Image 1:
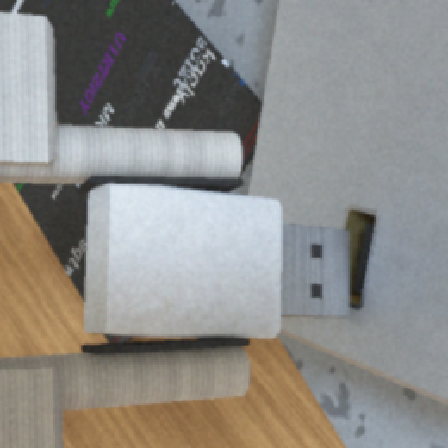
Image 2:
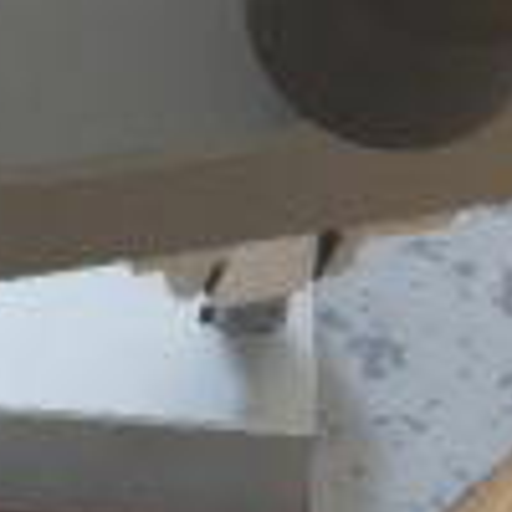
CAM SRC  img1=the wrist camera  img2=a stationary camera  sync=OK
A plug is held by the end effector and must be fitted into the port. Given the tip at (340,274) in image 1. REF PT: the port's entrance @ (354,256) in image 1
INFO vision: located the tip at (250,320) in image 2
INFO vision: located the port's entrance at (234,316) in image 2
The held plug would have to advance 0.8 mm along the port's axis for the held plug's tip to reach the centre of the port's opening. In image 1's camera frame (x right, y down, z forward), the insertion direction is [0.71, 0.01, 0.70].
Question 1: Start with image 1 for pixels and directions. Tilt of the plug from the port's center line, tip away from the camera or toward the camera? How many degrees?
toward, 10°

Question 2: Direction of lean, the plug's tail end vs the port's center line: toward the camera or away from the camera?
away

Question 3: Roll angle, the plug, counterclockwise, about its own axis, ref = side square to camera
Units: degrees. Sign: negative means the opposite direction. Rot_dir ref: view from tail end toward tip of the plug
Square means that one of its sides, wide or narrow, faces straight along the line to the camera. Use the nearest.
5

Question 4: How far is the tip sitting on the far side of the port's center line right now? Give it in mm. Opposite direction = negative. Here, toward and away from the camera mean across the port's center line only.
1.9

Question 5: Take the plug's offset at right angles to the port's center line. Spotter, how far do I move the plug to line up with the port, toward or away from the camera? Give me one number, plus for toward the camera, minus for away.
+1.9 mm

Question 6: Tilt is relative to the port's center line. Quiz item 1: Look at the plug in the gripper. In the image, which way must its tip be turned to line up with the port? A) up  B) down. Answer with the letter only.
A

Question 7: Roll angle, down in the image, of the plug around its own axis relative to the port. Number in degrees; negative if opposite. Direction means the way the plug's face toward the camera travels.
-17

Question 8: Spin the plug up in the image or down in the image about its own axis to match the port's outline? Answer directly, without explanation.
down
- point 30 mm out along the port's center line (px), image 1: (177,254)
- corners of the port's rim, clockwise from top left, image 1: (349,208), (376,215), (360,306), (333,296)
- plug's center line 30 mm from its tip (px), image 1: (139,261)
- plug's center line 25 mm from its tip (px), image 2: (262,242)
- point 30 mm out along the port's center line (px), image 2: (251,197)
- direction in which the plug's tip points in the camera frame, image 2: [-0.02, 0.37, 0.93]
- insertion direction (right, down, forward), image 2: [-0.05, 0.53, 0.85]
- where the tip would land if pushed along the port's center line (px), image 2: (249,323)
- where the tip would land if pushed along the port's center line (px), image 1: (344,274)

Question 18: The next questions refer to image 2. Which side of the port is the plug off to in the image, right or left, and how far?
Right, 2.9 mm
